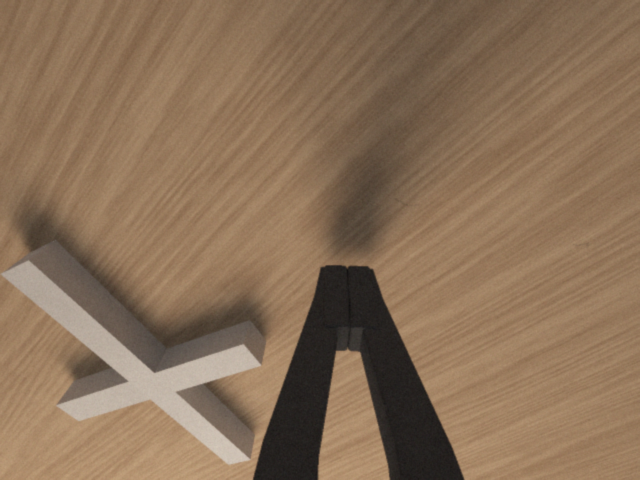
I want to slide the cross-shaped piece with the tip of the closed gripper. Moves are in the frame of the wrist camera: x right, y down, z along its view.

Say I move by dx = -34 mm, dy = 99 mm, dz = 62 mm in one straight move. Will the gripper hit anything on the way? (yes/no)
no

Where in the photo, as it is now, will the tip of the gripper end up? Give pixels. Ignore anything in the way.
(278, 435)

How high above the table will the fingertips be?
9 mm

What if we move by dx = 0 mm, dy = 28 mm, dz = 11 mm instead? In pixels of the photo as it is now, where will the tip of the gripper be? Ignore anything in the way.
(344, 340)

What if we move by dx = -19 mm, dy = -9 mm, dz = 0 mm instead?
(299, 254)
